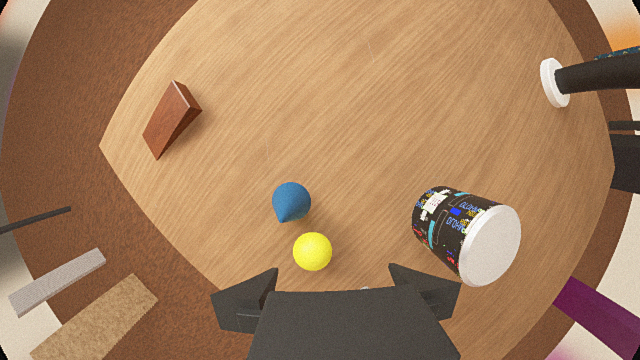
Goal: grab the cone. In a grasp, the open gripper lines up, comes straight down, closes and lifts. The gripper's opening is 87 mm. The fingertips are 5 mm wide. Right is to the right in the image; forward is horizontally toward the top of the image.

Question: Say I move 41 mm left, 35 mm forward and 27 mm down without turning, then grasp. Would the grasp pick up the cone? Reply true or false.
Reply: true

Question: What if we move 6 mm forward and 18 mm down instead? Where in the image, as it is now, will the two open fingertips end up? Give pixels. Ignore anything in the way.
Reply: (281, 252) and (383, 249)

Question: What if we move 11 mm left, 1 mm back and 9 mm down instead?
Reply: (267, 263) and (372, 261)
